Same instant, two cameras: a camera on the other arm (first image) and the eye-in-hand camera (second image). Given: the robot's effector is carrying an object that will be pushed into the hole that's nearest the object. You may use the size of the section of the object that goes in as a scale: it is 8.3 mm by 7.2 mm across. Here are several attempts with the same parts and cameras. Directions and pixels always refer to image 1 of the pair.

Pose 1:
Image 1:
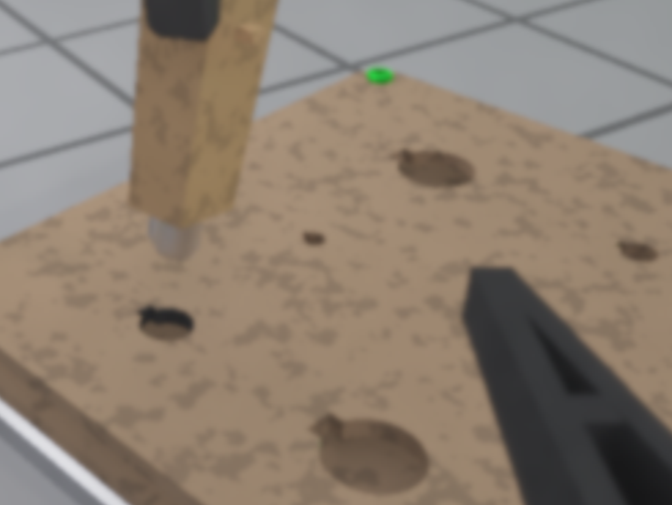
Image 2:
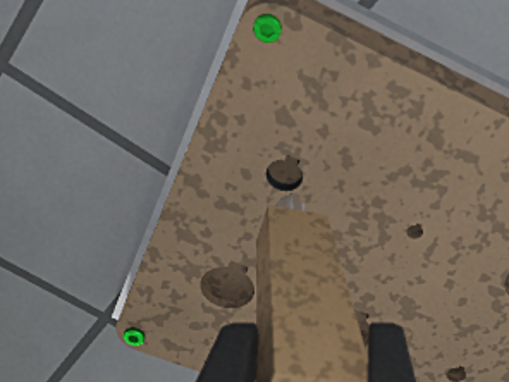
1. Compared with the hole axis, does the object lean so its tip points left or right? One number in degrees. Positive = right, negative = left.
-9

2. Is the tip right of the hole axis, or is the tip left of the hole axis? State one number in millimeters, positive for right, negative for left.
1.3

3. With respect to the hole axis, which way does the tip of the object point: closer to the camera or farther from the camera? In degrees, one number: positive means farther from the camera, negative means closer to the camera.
-8
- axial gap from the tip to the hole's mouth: 11.2 mm

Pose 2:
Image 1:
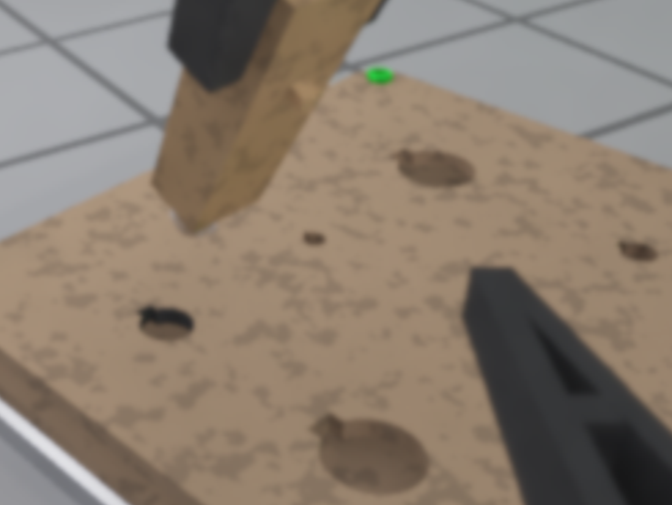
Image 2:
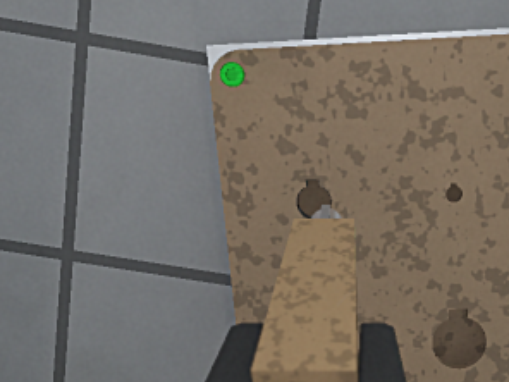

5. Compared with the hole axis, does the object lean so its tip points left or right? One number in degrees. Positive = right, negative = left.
-15

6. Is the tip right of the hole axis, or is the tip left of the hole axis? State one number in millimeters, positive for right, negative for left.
3.9

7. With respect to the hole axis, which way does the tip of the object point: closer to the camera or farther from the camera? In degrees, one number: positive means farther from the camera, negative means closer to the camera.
21
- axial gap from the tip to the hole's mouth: 16.4 mm

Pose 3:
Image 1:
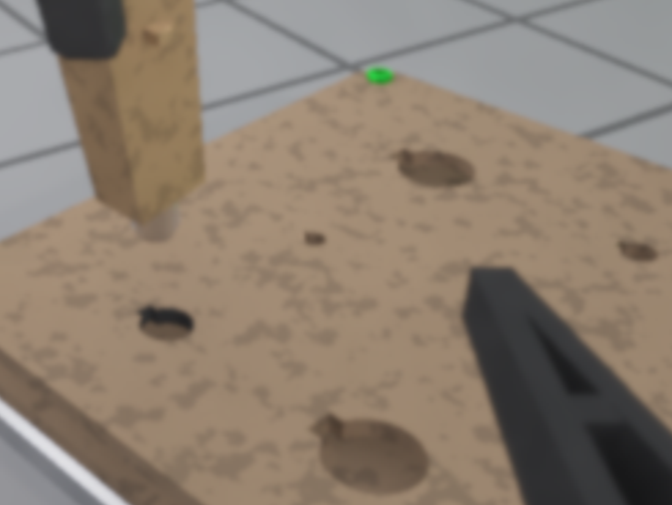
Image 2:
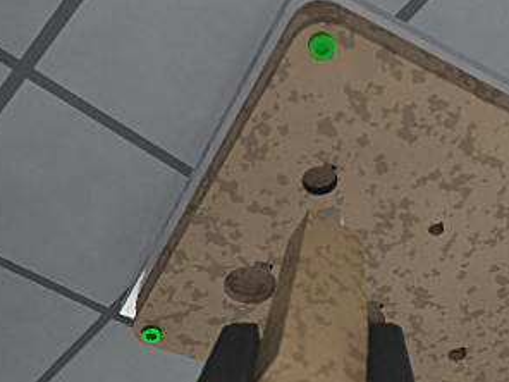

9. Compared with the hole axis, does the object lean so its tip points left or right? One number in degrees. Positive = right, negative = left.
7

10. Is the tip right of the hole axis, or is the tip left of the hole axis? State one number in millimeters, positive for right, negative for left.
-1.0

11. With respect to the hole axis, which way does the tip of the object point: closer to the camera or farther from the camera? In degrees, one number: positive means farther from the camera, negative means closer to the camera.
6
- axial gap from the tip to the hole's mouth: 15.3 mm

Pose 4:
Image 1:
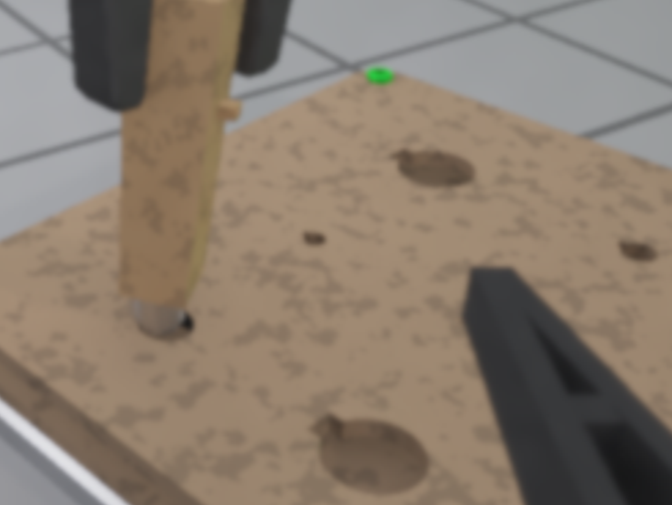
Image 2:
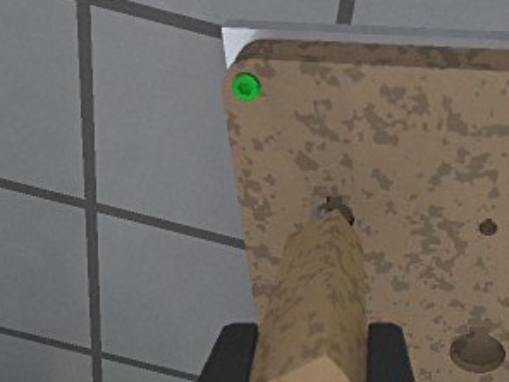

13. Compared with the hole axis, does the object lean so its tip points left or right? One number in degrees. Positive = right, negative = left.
-6

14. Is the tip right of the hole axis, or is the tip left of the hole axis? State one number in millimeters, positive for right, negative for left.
-1.3

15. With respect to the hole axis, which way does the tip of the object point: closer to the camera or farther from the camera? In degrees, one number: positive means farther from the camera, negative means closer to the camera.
-5
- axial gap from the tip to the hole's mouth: 0.5 mm

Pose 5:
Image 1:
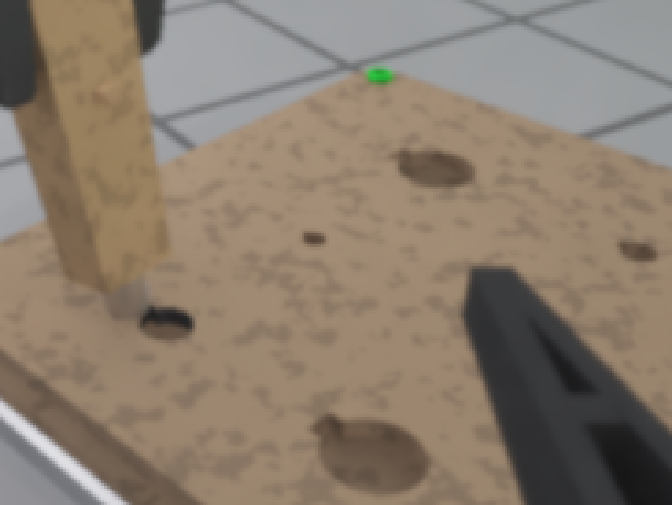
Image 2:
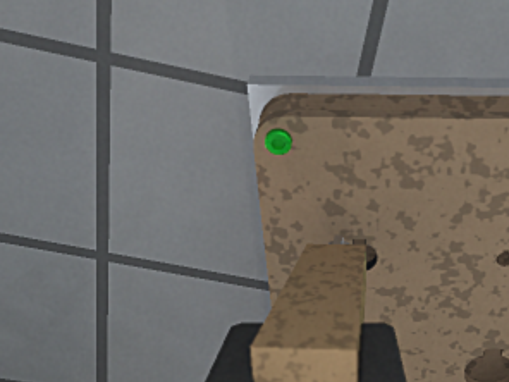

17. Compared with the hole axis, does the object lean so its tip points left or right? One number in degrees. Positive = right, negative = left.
11

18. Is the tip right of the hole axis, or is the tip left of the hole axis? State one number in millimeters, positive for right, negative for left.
-5.5

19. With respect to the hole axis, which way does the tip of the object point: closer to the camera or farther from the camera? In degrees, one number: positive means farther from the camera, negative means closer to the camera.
-7
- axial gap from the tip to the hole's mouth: 2.2 mm
